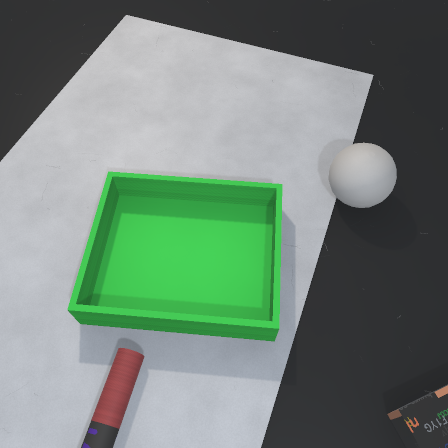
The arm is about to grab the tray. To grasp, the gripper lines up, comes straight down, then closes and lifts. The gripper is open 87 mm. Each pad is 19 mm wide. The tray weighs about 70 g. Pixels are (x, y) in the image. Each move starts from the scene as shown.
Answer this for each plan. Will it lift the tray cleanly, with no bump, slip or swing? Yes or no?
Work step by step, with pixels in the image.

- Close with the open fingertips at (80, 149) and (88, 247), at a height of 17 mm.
Way in: a finger hits the tray at (87, 240).
Answer: No

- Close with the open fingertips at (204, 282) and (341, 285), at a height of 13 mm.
Way in: clear.
The fingers overlap it by 13 mm from their tips.
Width at the pads: 4 mm
Once gripped, the pads press on it head-on.
Weight: about 70 g
Center of mass: (186, 254), 63 mm horizontally from the middle of where it's gripped
The pads can hold that.
Answer: Yes

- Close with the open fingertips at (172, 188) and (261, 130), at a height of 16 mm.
Way in: a finger hits the tray at (166, 176).
Answer: No

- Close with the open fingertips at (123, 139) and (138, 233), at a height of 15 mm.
Way in: clear.
The fingers overlap it by 11 mm from their tips.
Width at the pads: 10 mm
Once gripped, the pads press on it head-on.
Weight: about 70 g
Center of mass: (186, 254), 68 mm horizontally from the middle of where it's gripped
The pads can hold that.
Answer: Yes

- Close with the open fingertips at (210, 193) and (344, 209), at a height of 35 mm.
Way in: clear.
Between the pads: nothing. They close 9 mm short of it.
Answer: No
